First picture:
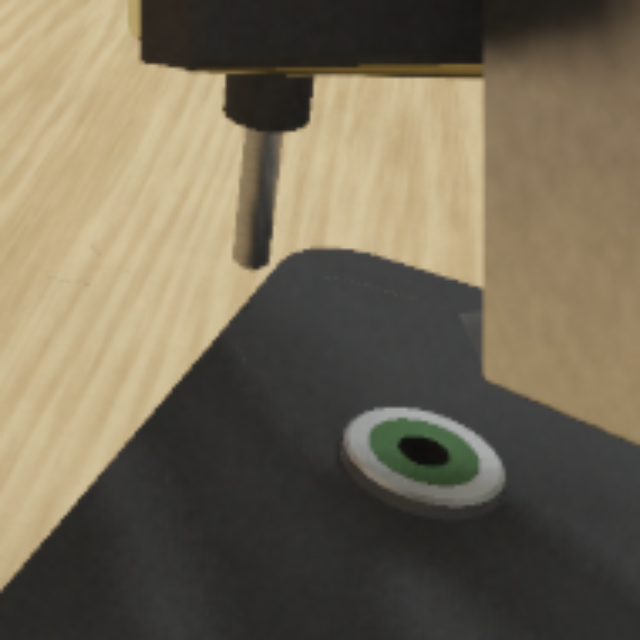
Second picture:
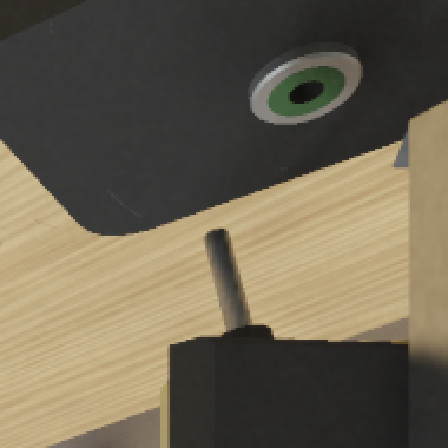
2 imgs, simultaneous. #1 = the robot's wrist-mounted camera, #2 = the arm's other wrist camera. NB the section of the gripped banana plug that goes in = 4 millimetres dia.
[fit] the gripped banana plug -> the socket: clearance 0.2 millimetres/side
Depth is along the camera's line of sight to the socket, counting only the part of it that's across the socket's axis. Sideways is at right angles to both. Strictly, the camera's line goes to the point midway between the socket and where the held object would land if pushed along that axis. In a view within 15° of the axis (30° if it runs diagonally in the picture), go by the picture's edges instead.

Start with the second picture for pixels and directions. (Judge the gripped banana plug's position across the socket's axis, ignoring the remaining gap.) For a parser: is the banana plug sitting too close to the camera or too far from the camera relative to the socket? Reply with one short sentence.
It is too far from the camera.
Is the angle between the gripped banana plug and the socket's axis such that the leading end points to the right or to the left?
Left
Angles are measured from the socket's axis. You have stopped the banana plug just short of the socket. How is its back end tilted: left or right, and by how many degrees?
Right, 2°
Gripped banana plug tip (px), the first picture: [250, 263]
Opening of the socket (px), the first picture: [423, 451]
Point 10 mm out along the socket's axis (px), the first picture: [441, 356]
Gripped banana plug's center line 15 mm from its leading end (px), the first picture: [263, 139]
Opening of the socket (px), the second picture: [306, 92]
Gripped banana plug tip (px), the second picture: [215, 232]
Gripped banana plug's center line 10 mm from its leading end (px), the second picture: [229, 290]
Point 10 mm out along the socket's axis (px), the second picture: [323, 159]
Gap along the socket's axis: 2 mm
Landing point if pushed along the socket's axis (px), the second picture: [212, 219]
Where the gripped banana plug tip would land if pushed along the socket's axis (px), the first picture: [247, 281]
